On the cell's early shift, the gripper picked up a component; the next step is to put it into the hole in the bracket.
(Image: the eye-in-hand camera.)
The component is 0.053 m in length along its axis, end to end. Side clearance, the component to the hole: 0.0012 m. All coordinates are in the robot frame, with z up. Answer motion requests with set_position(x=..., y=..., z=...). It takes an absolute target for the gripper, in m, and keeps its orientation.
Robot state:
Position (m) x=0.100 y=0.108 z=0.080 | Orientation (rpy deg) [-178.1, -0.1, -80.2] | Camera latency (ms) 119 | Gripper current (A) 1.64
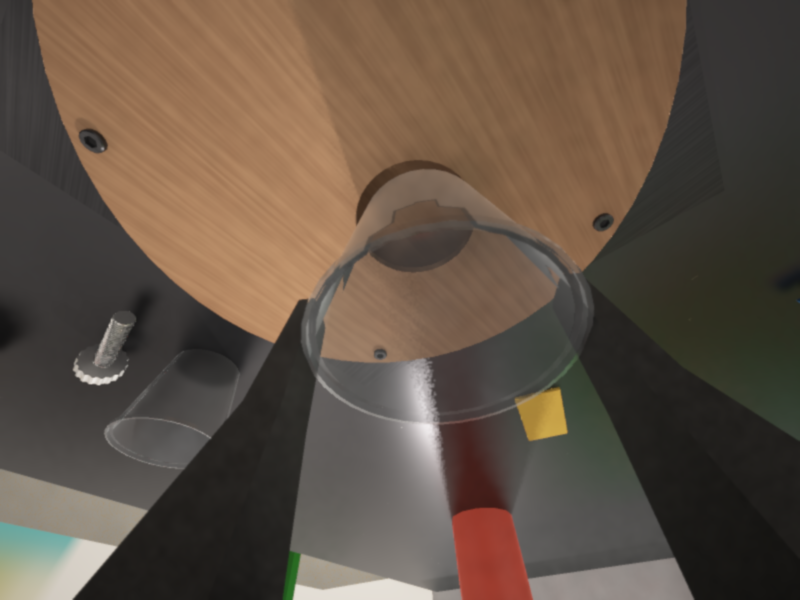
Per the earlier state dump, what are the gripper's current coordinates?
x=0.100 y=0.108 z=0.080

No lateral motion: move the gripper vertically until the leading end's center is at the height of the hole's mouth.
set_position(x=0.100, y=0.108, z=0.070)

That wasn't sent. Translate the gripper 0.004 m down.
set_position(x=0.100, y=0.108, z=0.076)
